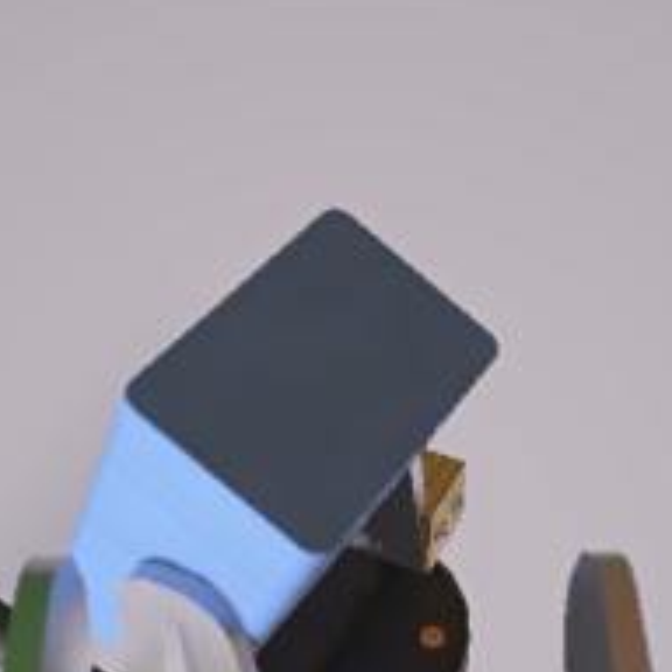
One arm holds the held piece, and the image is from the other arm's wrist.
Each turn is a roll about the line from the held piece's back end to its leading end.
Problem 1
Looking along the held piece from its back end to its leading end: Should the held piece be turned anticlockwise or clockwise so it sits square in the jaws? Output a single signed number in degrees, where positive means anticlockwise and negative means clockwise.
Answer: -5
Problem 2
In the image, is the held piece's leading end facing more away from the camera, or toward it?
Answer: Toward
